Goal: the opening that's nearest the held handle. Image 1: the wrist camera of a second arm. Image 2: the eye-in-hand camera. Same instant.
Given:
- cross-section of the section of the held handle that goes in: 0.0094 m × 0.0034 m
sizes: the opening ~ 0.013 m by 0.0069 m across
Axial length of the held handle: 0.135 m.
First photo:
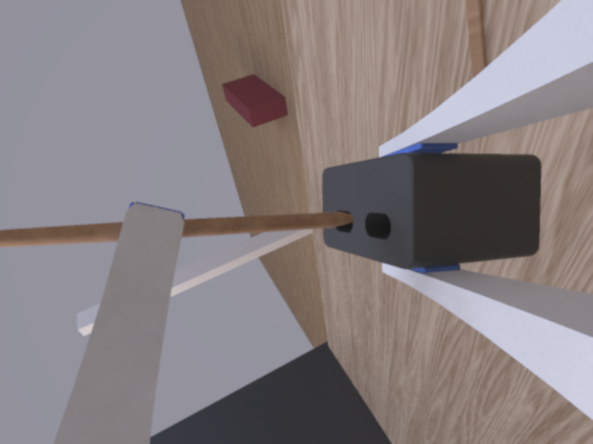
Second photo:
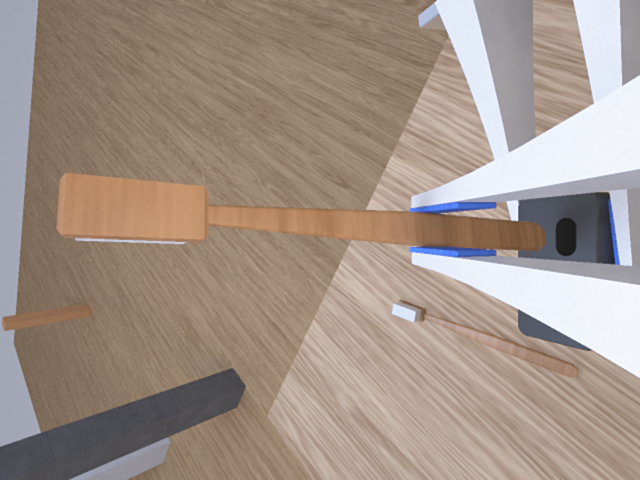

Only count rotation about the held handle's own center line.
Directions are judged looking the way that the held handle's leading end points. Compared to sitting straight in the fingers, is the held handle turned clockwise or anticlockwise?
anticlockwise

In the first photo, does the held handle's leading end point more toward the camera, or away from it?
away

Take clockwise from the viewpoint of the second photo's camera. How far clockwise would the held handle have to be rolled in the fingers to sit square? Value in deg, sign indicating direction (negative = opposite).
+10.0

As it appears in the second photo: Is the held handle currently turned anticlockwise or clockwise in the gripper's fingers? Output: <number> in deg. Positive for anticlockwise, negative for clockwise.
+10.0
